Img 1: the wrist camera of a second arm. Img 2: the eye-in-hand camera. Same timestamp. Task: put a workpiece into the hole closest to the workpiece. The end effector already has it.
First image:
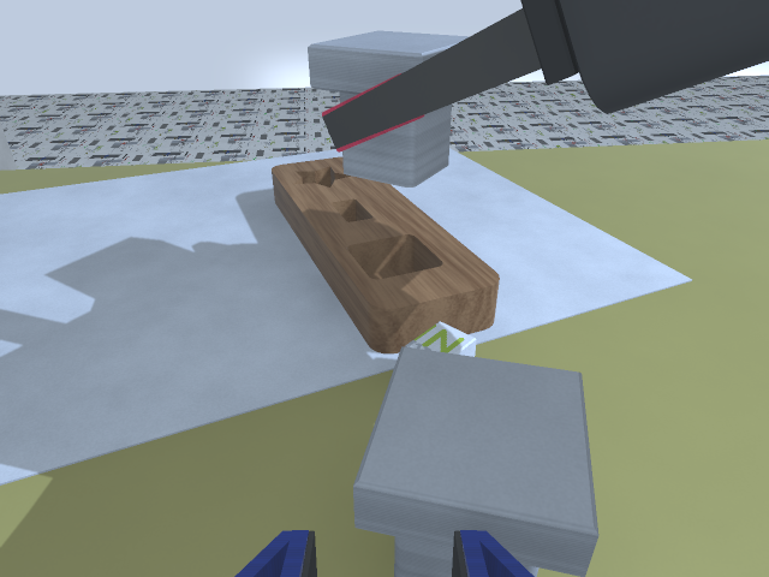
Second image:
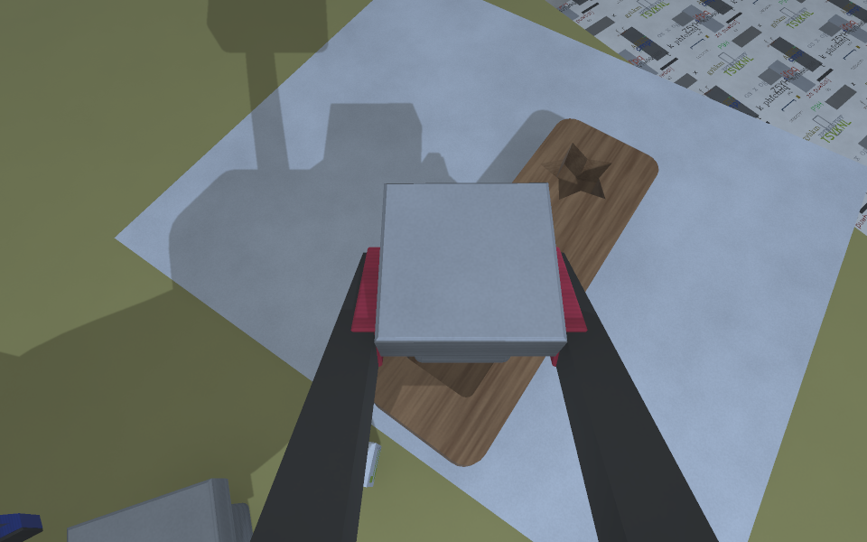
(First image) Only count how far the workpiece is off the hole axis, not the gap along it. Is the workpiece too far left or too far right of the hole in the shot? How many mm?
Right, 0.9 mm
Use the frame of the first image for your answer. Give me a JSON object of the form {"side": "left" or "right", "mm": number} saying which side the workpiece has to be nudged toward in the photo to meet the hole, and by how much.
{"side": "left", "mm": 0.9}
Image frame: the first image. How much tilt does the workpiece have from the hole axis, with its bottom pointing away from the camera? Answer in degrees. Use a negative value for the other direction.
0
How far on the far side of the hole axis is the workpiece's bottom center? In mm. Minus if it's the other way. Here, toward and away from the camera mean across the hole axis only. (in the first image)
-0.5
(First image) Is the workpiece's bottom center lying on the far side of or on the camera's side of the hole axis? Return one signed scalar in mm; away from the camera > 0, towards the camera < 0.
-0.5
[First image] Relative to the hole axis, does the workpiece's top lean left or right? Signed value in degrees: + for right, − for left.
-1
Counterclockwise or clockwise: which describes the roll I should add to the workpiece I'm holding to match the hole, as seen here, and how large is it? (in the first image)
Clockwise, 35°.
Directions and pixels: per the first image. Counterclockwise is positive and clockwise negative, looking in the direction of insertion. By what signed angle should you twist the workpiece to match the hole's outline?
-35°
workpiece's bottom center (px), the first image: (396, 168)
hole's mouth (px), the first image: (393, 255)
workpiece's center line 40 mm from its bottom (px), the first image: (397, 59)
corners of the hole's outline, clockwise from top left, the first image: (344, 246), (411, 233), (446, 265), (372, 281)
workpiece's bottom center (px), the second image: (461, 316)
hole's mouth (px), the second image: (457, 344)
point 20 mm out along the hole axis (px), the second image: (459, 330)
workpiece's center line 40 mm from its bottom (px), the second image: (467, 265)
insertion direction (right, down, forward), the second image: [0.00, 0.41, 0.91]
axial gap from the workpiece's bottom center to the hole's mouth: 38.8 mm
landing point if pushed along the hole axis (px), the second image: (457, 347)
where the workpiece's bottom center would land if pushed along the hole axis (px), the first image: (395, 255)
